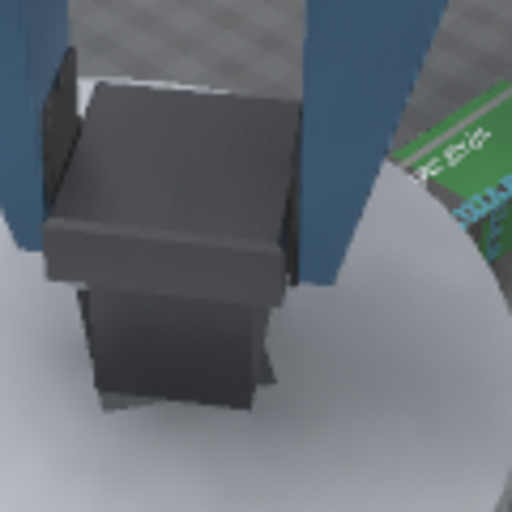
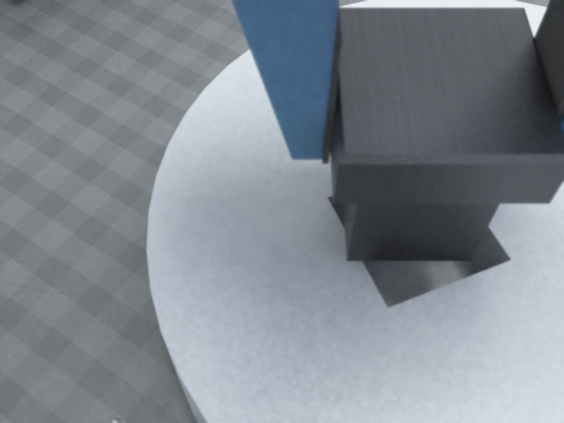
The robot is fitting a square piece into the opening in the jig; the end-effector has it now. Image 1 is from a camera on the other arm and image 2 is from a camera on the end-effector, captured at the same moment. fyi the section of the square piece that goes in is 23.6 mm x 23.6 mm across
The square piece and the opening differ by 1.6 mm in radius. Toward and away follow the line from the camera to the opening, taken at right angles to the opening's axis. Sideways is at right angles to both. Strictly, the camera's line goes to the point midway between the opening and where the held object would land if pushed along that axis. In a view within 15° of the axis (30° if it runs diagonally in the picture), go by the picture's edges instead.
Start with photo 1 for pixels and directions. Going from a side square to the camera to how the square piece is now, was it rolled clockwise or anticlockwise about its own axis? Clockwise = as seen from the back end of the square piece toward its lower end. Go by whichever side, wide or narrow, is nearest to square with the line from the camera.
Clockwise

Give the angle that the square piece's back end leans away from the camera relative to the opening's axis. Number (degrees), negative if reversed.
0

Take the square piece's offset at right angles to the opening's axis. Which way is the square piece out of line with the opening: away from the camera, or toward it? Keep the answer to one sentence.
It is out of line toward the camera.

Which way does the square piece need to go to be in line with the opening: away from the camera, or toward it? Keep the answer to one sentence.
It needs to go away from the camera.

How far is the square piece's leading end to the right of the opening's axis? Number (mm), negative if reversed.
2.1

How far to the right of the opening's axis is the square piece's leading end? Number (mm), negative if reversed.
2.1

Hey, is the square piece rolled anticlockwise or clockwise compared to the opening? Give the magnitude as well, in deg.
22° clockwise

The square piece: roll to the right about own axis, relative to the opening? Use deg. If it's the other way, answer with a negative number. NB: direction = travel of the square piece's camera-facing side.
-22

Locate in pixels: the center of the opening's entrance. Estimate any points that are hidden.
[173, 334]

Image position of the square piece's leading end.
[186, 343]

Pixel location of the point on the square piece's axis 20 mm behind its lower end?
[185, 247]

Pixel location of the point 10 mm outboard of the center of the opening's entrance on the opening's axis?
[171, 288]

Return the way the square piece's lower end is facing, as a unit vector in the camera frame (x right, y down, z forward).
[0.02, 0.82, 0.58]

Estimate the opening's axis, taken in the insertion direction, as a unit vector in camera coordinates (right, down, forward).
[0.02, 0.82, 0.58]

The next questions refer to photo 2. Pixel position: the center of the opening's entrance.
[416, 227]

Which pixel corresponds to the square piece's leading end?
[402, 209]

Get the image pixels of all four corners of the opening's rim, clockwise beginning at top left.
[327, 197], [441, 158], [511, 259], [387, 308]

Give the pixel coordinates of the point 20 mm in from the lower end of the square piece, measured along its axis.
[420, 145]

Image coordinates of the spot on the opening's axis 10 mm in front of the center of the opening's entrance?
[426, 199]

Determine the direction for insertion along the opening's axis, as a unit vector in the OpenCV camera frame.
[0.00, 0.55, 0.83]

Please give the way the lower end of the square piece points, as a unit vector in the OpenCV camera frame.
[0.00, 0.55, 0.83]

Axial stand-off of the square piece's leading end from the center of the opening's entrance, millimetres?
1.7 mm

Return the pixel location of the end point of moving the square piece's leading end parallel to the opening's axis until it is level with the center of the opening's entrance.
[400, 214]

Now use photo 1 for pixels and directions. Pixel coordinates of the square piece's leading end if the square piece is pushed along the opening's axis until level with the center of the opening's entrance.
[186, 351]
